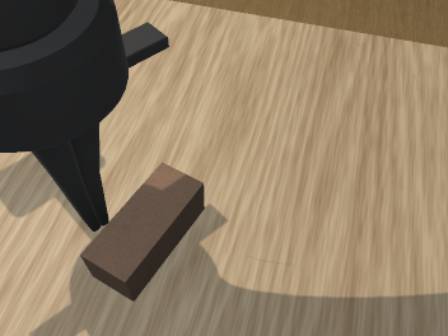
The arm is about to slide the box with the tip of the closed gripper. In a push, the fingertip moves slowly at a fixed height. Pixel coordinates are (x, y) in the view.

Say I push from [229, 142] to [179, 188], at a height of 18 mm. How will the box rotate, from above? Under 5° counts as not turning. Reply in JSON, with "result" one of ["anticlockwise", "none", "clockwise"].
{"result": "none"}
